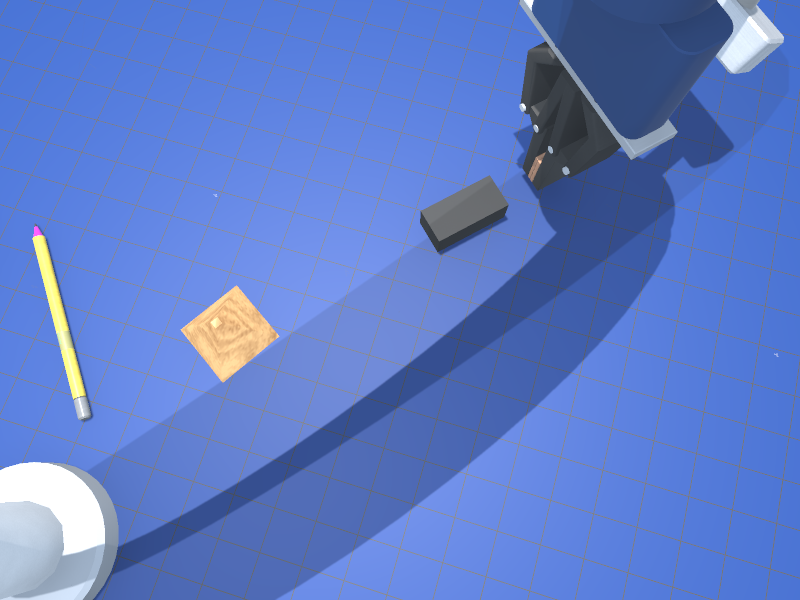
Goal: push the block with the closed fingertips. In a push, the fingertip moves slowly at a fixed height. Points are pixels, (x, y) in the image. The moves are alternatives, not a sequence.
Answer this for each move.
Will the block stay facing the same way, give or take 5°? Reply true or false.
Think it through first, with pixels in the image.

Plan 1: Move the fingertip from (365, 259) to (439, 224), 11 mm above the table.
Center of mass: (463, 214)
The line of the push goes through the center of mass.
That leaves almost no lever to turn it.
Answer: true

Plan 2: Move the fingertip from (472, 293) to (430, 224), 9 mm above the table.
Center of mass: (463, 214)
Looking along the push, its line passes 21 mm left of the center of mass.
Pushing on the left turns it clockwise.
Answer: false

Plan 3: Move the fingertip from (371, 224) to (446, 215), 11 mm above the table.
Center of mass: (463, 214)
The line of the push goes through the center of mass.
That leaves almost no lever to turn it.
Answer: true

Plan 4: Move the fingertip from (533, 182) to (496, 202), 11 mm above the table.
Center of mass: (463, 214)
Looking along the push, its line passes 4 mm left of the center of mass.
That leaves almost no lever to turn it.
Answer: true

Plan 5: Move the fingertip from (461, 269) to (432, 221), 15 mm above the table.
Center of mass: (463, 214)
Looking along the push, its line passes 21 mm left of the center of mass.
Pushing on the left turns it clockwise.
Answer: false
